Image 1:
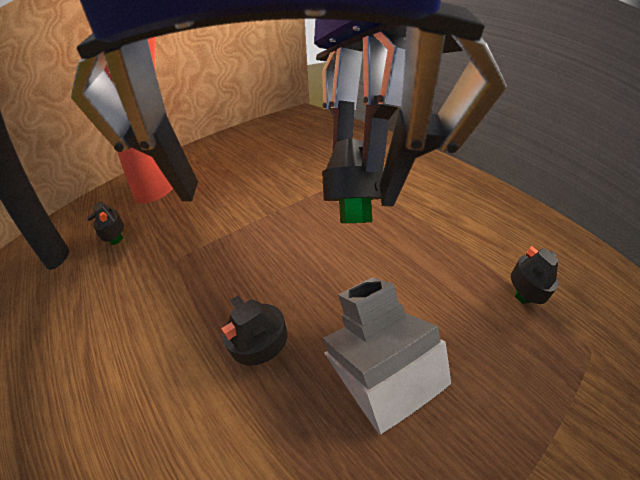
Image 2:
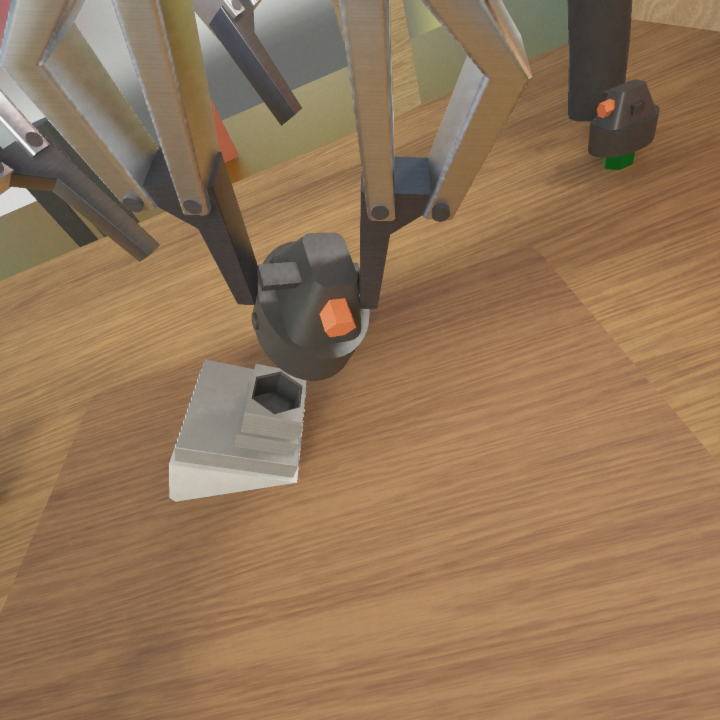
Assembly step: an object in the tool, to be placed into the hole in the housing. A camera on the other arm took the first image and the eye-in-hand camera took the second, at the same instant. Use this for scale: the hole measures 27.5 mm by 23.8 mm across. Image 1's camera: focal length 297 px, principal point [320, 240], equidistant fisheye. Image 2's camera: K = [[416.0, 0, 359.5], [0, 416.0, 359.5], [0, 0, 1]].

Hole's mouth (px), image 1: [365, 289]
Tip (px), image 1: [356, 222]
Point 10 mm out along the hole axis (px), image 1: [361, 277]
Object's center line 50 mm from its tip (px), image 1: [352, 155]
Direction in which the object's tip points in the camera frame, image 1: [0.06, 1.00, 0.07]
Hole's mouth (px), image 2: [278, 391]
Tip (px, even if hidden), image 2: [297, 343]
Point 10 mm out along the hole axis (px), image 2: [281, 380]
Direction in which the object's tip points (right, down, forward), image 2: [-0.31, 0.42, 0.86]
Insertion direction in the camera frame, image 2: [-0.31, 0.65, 0.69]
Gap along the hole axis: 49.3 mm
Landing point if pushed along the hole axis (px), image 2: [278, 406]
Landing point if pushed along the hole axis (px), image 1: [374, 283]
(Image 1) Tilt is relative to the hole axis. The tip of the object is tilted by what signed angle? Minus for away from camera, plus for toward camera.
+8°
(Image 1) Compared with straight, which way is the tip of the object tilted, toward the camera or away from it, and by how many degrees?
Toward the camera, 8°
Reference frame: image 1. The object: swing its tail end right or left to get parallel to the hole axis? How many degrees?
Left, 14 degrees
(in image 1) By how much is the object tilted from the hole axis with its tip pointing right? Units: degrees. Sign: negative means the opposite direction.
-14
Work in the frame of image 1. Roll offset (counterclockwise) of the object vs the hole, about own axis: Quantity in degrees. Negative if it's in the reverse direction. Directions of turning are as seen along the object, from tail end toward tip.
+23
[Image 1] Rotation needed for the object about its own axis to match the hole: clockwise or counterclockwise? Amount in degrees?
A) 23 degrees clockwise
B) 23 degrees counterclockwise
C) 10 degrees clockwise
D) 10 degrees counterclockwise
A
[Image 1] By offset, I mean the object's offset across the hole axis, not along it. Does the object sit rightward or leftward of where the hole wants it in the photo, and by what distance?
Rightward, 8.1 mm
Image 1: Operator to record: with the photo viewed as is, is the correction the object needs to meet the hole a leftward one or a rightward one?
Leftward
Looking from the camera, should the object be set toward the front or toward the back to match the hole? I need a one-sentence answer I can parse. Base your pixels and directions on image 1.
It should be set toward the front.
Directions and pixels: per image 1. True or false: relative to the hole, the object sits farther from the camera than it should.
True
